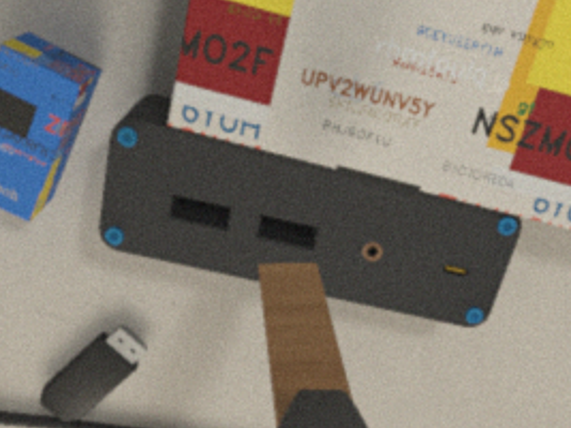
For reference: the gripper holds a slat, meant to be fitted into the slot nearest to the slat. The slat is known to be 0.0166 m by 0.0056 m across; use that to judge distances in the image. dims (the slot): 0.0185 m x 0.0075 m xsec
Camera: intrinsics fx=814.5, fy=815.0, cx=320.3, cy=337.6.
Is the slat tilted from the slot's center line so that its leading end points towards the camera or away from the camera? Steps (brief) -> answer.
Leading end at (287, 271)
50 mm back along its center line: (304, 361)
If it were straight, that would be at (280, 354)
The difference has a component of 5.2 px away from the camera
At about 3.69 px/mm, that's 5.2 / 3.69 = 1.4 mm
Its back end leans asin(1.4 / 50) = 2° that way, so its leading end points towards the camera
Final answer: towards

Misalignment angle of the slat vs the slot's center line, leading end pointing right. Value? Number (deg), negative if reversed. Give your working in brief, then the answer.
Leading end at (287, 271)
50 mm back along its center line: (304, 361)
If it were straight, that would be at (280, 354)
The difference has a component of 25.1 px right
At about 4.21 px/mm, that's 25.1 / 4.21 = 6.0 mm
Its back end leans asin(6.0 / 50) = 7° that way, so its leading end points left
Final answer: -7

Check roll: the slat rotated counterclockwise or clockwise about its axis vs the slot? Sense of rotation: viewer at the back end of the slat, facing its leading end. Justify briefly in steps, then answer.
Across its leading end, its midline runs from (259, 272) to (316, 271)
Matched to the slot, that would run from (259, 267) to (315, 276)
So it's rolled about 12° counterclockwise
Final answer: counterclockwise

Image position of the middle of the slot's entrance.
(287, 232)

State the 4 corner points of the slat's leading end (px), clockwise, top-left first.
(259, 263), (316, 262), (315, 279), (259, 281)

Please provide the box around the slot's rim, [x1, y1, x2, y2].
[257, 215, 317, 249]

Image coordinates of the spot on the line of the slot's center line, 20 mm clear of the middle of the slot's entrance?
(284, 255)

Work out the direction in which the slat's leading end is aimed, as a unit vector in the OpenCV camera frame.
[-0.12, -0.50, 0.86]

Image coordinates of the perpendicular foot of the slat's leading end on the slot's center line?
(283, 270)

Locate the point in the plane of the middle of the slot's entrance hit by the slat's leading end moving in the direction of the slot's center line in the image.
(291, 234)
